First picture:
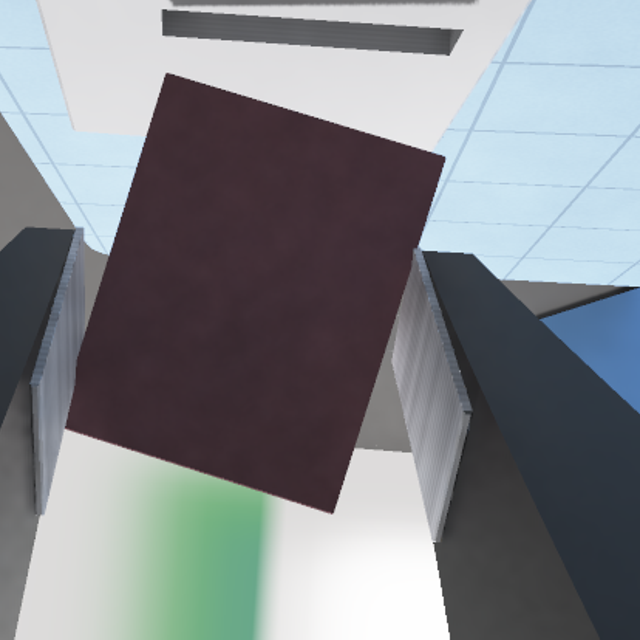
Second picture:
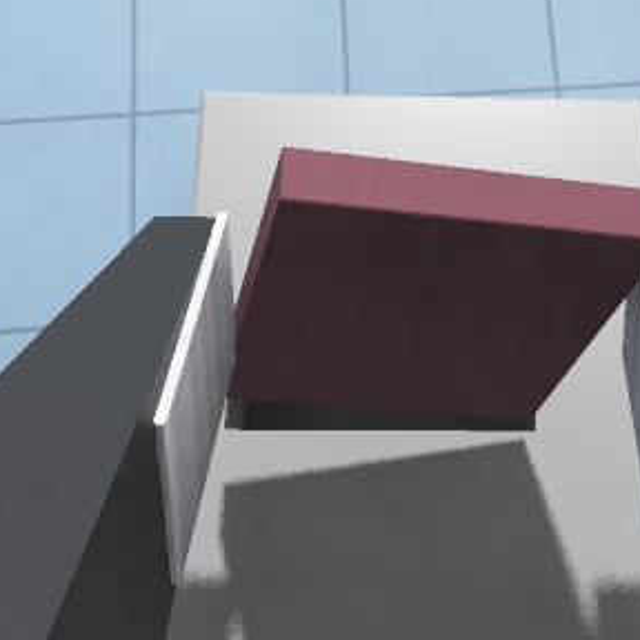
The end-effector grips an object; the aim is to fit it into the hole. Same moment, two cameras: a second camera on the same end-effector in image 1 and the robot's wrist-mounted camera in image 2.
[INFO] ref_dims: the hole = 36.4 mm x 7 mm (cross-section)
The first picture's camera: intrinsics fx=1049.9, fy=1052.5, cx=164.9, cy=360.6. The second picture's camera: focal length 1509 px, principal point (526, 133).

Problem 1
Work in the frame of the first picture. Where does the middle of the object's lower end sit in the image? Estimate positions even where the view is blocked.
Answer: (303, 118)
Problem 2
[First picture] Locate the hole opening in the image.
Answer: (308, 32)
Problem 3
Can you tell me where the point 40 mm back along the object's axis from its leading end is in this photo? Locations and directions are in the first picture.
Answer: (204, 434)
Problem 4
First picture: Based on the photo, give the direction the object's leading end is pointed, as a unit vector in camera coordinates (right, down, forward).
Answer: [0.30, -0.95, -0.02]
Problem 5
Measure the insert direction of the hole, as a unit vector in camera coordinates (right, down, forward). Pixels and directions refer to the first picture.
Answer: [0.08, -0.98, 0.15]
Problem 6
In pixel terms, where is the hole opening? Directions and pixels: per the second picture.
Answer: (381, 400)
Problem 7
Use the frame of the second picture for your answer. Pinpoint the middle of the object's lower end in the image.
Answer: (378, 387)
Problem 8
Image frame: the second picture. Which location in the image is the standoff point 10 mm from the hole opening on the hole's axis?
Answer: (379, 381)
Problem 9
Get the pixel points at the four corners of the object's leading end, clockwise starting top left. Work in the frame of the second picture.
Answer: (222, 352), (527, 377), (529, 421), (218, 398)
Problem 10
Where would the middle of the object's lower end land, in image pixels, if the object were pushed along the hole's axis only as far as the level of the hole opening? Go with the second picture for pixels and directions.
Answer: (381, 410)
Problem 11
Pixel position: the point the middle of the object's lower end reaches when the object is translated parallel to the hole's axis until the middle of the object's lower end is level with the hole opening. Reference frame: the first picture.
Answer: (309, 28)
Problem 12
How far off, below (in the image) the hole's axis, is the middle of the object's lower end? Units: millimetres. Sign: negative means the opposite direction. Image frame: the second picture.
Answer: +1.1
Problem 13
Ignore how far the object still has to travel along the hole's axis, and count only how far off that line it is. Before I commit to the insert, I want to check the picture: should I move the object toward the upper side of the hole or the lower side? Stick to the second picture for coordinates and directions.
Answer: Move it toward the upper side in the picture.
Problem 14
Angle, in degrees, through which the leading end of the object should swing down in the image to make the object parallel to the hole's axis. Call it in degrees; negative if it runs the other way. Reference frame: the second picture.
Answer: -9
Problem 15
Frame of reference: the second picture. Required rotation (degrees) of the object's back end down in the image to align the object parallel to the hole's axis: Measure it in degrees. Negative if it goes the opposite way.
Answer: +9
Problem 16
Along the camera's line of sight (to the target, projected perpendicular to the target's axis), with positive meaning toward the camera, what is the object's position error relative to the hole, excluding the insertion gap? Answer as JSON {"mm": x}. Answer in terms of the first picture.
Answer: {"mm": 1.1}
